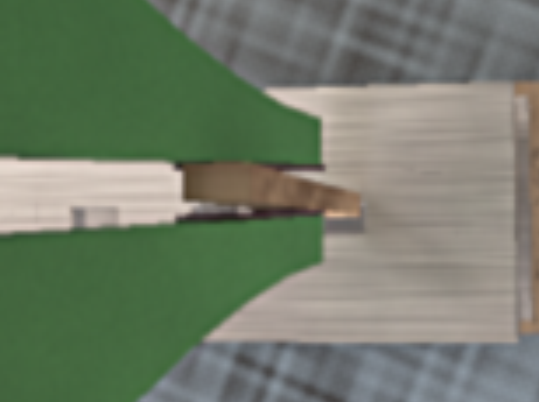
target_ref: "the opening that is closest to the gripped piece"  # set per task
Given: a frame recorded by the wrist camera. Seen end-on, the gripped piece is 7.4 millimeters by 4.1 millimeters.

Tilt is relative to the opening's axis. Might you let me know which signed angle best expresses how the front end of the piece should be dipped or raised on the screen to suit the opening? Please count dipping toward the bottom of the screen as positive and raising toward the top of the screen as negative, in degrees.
-2.7°
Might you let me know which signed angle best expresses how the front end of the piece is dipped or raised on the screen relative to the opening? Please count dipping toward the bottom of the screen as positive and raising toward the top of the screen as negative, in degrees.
+2.7°
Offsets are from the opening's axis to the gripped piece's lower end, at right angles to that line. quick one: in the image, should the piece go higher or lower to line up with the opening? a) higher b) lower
b
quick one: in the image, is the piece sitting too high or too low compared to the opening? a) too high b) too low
a
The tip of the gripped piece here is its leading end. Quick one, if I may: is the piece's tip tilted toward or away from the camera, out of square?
Away
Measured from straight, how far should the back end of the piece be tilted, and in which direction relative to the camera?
4.9°, away from the camera
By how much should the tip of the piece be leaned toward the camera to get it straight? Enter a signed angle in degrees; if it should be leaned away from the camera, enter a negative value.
4.9°
